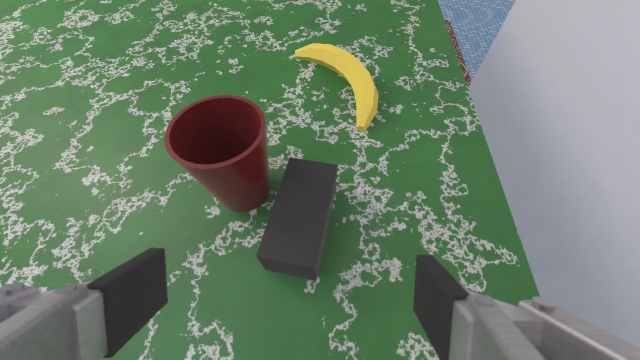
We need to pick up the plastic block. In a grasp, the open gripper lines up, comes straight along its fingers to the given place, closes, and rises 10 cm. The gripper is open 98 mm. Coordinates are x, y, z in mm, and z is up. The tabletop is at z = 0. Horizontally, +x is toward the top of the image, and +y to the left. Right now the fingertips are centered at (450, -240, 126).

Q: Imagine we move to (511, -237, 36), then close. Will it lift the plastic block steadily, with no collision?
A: Yes

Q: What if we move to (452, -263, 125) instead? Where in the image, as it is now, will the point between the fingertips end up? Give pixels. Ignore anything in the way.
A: (345, 272)

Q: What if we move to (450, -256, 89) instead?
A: (326, 295)
